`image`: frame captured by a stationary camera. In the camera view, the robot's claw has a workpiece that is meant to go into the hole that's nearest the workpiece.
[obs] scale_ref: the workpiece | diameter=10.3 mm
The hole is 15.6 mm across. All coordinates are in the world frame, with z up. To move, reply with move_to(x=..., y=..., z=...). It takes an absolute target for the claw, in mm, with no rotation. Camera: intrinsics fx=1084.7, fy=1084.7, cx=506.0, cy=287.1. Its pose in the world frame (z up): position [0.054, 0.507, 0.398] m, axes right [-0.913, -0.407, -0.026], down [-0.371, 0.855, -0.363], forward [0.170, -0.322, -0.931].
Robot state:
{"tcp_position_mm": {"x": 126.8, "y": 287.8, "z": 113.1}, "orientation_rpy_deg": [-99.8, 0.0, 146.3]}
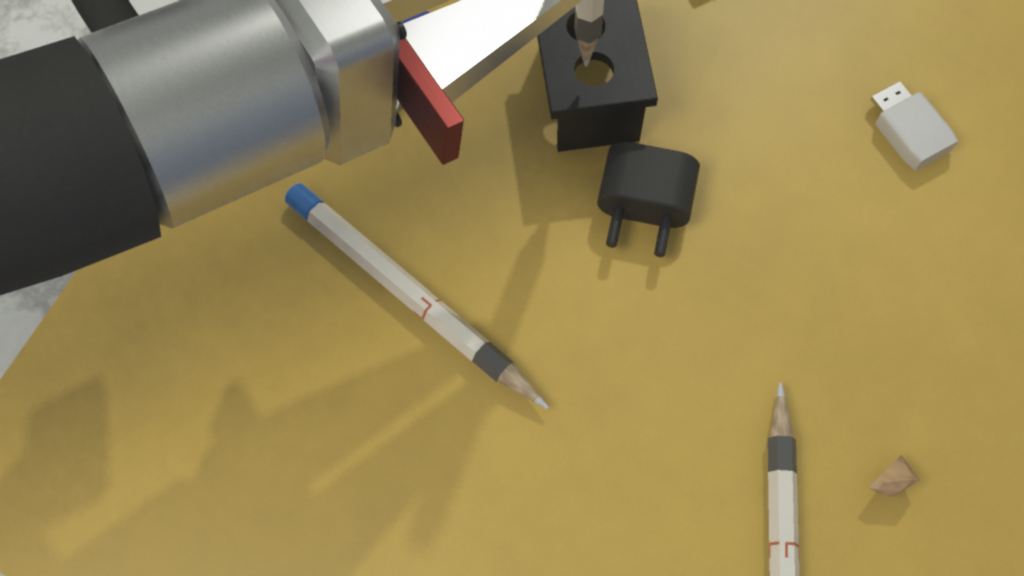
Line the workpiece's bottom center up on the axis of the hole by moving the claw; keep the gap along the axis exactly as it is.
move_to(x=125.2, y=282.4, z=113.1)
